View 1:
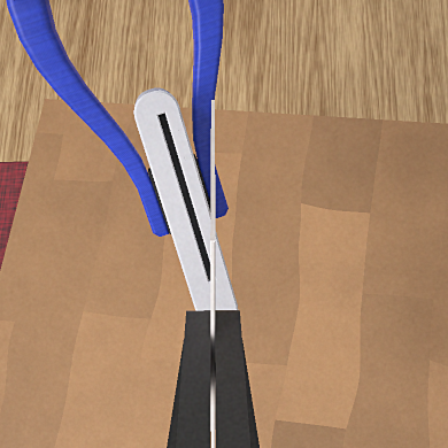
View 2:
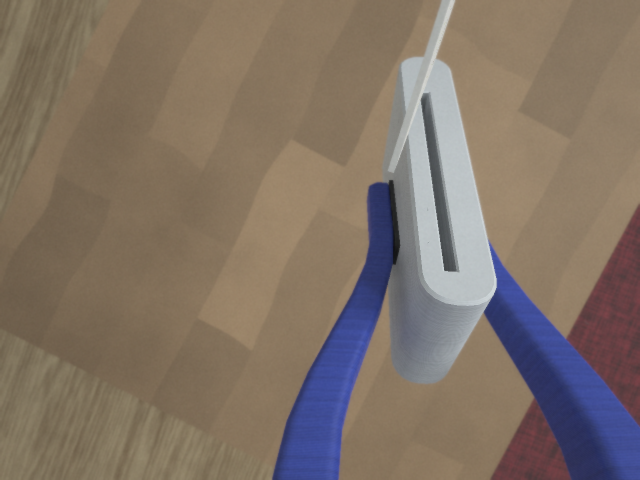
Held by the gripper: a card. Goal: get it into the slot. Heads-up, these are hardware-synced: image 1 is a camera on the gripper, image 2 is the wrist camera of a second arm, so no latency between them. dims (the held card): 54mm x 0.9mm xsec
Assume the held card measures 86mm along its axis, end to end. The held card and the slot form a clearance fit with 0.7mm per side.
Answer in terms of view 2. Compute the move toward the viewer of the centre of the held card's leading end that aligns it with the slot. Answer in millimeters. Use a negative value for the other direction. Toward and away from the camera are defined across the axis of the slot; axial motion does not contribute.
-5.2
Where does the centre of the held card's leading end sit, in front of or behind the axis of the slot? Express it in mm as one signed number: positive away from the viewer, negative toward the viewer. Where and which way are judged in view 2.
-5.2
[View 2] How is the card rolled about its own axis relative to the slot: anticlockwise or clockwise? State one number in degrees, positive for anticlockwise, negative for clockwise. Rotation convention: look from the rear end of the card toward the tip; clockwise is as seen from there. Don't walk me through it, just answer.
-16
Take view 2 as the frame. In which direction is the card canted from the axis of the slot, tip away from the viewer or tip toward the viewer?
Toward
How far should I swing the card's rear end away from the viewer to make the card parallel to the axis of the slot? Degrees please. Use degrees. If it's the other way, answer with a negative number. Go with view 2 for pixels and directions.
-14
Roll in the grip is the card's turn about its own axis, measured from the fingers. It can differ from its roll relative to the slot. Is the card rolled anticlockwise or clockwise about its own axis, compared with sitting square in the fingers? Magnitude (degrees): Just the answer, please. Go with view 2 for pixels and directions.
0 deg
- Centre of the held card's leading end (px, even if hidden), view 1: [212, 192]
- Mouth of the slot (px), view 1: [187, 200]
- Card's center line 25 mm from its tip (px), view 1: [213, 229]
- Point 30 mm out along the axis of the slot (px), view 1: [194, 219]
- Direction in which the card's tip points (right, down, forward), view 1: [-0.02, -0.56, 0.83]
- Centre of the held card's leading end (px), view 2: [416, 104]
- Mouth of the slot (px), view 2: [435, 165]
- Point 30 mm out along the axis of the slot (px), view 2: [473, 33]
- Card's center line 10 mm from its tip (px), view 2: [434, 50]
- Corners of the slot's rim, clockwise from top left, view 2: [419, 91], [428, 92], [457, 269], [444, 269]
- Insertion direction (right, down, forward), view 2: [-0.02, 0.62, 0.79]
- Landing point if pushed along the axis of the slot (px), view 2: [401, 175]
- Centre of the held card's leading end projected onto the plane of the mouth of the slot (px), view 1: [207, 183]
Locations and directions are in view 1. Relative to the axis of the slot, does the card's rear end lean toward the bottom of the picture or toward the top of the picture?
Down
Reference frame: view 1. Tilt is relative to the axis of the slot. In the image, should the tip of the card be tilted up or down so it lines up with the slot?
down
